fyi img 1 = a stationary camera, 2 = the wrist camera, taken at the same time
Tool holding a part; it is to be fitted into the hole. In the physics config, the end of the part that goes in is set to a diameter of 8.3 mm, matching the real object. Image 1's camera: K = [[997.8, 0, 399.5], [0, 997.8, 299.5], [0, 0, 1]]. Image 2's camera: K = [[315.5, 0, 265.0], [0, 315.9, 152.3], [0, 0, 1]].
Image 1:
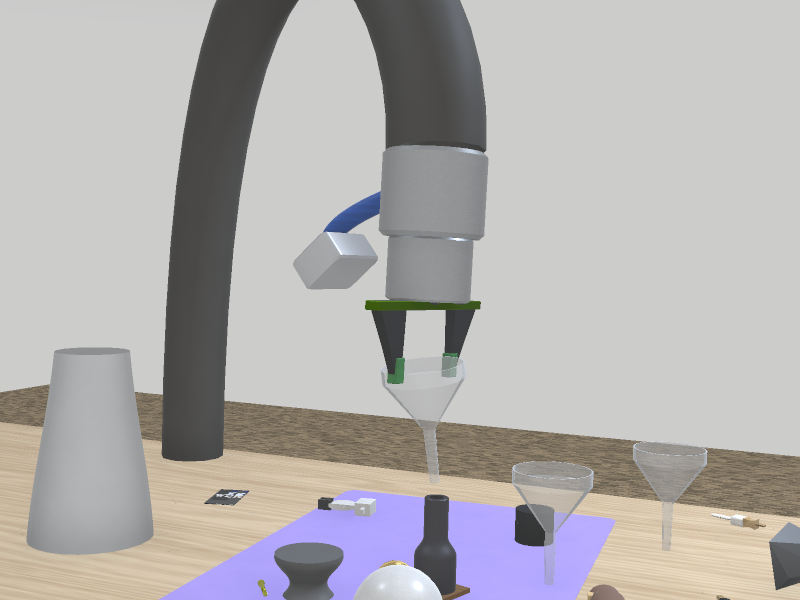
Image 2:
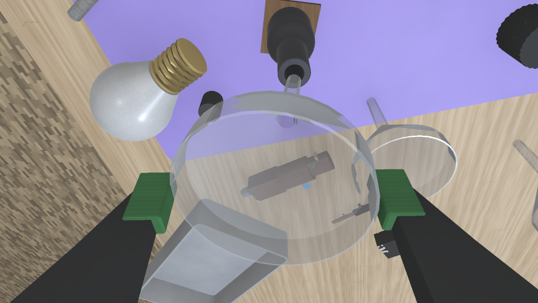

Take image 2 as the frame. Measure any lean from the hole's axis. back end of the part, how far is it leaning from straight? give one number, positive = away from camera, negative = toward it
-5°
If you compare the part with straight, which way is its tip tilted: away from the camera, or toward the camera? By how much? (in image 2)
Away from the camera, 5 degrees
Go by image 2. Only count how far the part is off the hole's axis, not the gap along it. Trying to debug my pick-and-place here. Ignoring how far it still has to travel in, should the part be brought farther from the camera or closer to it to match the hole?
Farther
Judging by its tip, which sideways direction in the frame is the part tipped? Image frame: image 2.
Right
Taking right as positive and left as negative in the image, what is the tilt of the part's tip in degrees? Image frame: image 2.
7°
